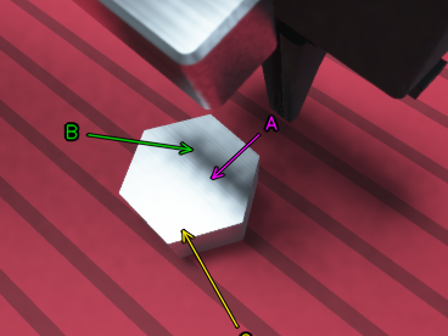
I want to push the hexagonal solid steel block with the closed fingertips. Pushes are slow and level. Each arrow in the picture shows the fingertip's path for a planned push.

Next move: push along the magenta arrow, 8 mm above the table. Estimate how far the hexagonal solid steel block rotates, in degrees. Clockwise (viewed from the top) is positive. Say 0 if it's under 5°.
0
